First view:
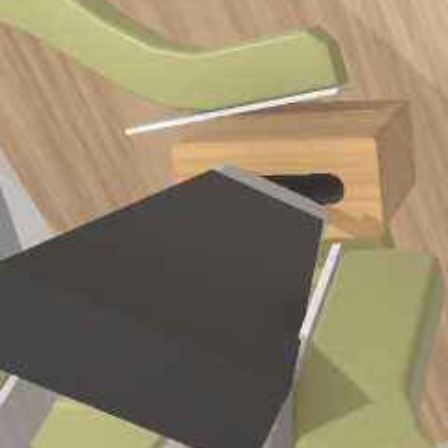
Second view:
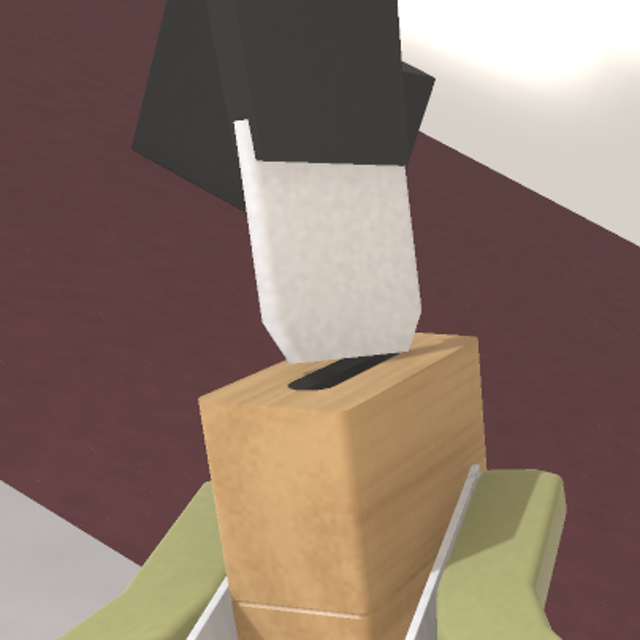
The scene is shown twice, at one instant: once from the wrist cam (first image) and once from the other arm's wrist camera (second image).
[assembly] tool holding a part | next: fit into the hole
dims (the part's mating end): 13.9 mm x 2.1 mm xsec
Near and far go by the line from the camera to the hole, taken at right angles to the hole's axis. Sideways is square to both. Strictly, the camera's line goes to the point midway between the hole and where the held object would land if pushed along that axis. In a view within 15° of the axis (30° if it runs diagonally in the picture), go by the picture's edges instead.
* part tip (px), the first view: [276, 191]
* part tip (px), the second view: [351, 357]
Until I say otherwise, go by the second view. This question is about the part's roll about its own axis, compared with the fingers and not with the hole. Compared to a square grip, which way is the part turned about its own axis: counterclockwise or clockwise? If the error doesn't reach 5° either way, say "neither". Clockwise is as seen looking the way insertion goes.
clockwise
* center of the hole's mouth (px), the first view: [278, 190]
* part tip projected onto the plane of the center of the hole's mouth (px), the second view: [352, 365]
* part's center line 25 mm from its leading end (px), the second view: [310, 39]
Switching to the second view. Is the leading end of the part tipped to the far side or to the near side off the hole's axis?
near side
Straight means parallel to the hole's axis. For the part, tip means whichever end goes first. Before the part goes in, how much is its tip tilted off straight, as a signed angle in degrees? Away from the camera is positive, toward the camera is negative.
-11°
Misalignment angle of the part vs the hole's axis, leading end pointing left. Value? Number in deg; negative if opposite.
-1
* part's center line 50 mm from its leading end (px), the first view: [206, 275]
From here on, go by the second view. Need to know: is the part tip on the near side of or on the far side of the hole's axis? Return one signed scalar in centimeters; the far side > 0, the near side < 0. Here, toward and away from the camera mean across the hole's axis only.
0.00
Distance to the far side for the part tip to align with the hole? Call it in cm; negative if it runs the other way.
0.00
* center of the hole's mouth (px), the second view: [352, 365]
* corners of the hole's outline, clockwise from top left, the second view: [292, 386], [380, 344], [405, 346], [320, 388]
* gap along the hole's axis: 0.07 cm
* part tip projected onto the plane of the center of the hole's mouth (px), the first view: [278, 190]
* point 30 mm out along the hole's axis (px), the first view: [194, 270]
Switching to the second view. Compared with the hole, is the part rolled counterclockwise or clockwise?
clockwise
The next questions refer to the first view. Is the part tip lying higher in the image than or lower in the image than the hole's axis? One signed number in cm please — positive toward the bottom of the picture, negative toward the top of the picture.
0.00
